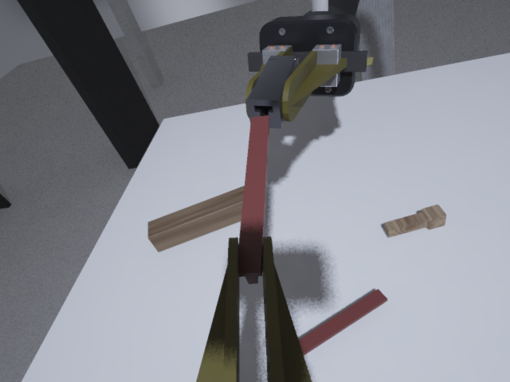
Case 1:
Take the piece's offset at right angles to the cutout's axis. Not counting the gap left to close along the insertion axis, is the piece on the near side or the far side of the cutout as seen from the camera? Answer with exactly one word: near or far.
near
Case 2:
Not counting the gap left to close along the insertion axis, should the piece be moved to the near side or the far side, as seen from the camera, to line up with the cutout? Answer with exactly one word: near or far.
far
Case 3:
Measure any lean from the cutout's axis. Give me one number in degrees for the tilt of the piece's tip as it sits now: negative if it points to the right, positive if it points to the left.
+13.6°
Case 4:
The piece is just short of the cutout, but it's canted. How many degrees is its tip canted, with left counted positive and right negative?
+13.6°
